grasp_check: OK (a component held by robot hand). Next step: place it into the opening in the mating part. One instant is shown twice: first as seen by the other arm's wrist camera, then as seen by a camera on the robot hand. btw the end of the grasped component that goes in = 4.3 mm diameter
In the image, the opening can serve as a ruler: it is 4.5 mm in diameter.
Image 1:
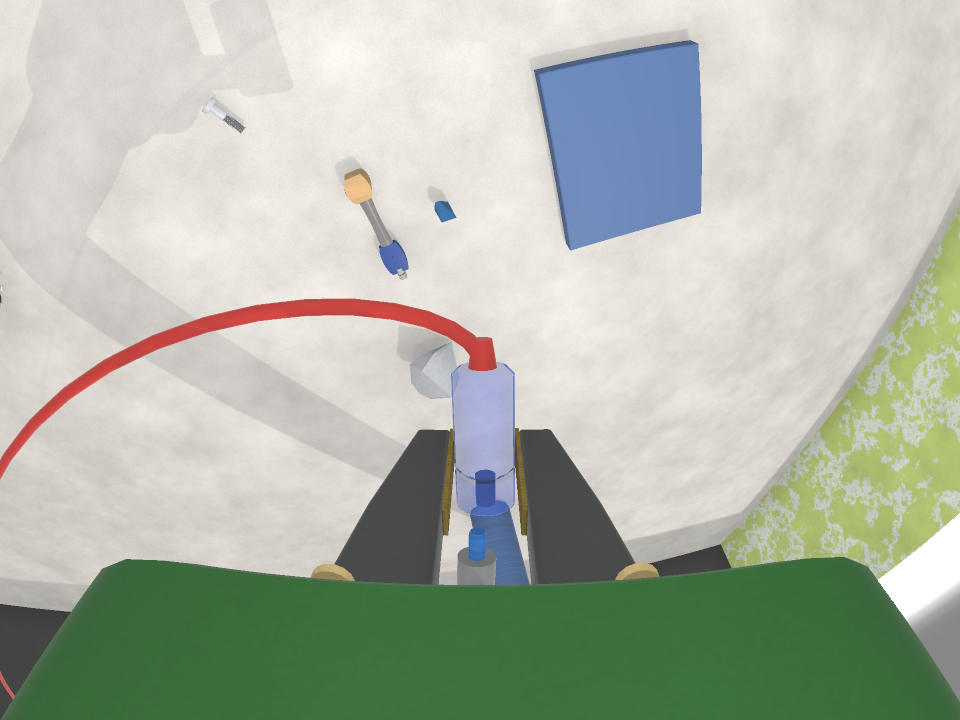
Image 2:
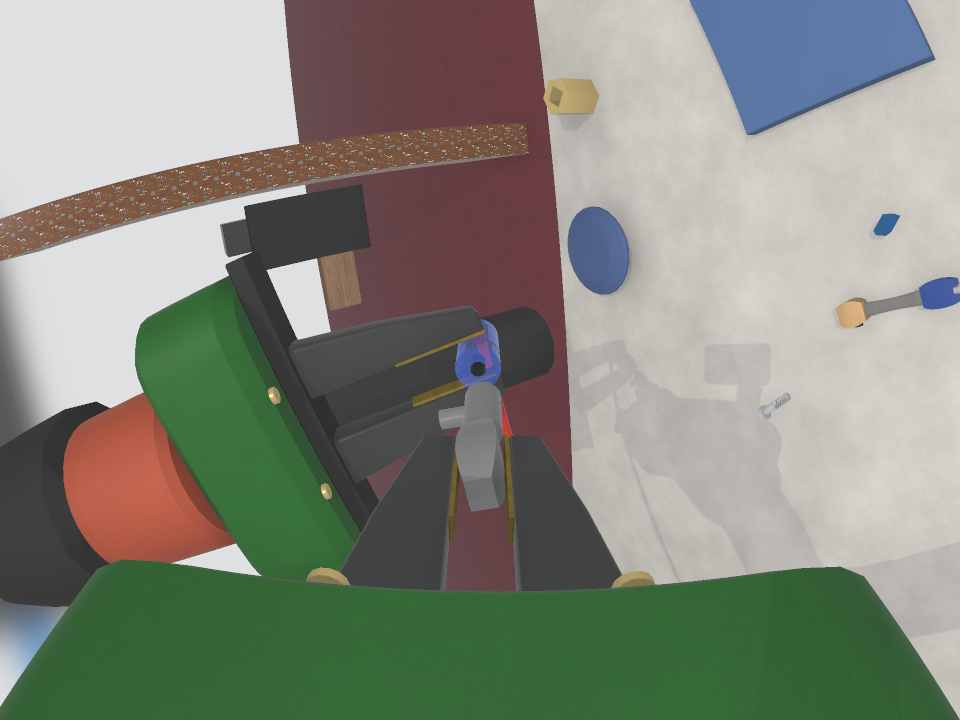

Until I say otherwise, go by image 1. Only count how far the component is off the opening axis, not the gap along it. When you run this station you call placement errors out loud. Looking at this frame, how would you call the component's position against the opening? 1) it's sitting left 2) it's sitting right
1
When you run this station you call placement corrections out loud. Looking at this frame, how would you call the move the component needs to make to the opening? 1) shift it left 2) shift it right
2
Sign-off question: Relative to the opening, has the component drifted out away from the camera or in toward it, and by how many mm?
Out away from the camera, 0.9 mm
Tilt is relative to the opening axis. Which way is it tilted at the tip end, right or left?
right
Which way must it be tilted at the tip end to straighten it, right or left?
left
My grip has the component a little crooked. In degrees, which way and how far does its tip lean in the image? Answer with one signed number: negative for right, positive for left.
-3.4°
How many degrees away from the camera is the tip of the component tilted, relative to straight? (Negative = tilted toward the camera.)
1.8°
